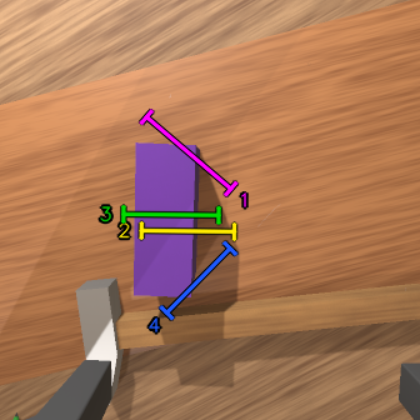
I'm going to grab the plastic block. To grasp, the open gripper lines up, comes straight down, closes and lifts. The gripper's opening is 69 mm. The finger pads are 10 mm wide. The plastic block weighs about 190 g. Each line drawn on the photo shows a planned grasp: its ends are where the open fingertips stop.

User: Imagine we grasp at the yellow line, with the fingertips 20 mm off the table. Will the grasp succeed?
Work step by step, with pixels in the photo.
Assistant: Open fingertips: [141, 230] and [234, 231]
Way in: clear.
The fingers overlap it by 39 mm from their tips.
Width at the pads: 39 mm
Once gripped, the pads press on it about 5° from head-on.
Weight: about 190 g
Center of mass: [169, 215], 13 mm horizontally from the middle of where it's gripped
The pads can hold that.
Answer: Yes
